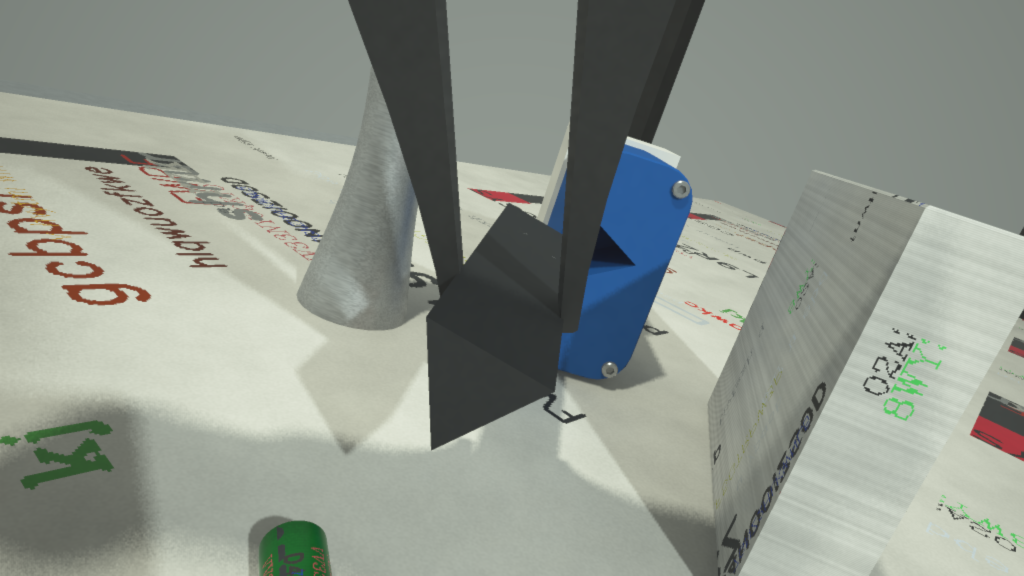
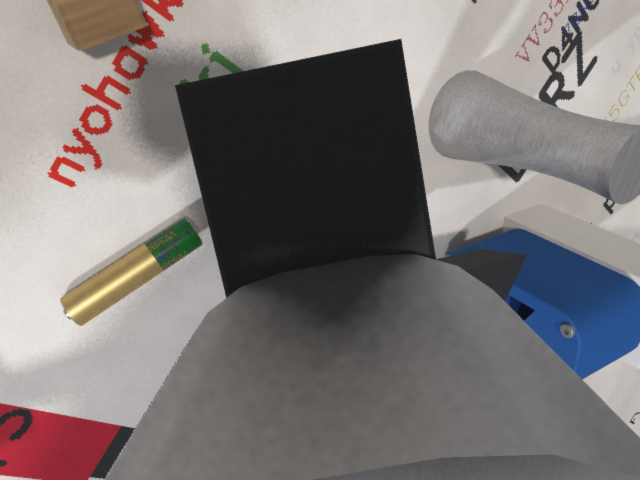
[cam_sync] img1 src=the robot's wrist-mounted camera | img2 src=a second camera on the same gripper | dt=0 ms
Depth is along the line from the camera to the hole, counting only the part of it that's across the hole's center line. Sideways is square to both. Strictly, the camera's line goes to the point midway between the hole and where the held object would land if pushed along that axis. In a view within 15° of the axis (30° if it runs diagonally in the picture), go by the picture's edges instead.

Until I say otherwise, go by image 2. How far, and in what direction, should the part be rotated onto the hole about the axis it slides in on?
18 degrees clockwise

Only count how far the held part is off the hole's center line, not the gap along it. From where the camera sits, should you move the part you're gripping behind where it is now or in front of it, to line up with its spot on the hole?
Behind

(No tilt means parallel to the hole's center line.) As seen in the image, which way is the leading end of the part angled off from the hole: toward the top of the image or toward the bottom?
bottom

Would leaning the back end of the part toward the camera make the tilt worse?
Yes

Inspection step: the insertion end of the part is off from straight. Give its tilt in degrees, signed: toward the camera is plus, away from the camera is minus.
-4°

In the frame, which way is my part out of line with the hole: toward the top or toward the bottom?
top

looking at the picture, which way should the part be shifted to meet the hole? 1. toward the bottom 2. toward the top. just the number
1

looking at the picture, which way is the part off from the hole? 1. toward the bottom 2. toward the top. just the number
2
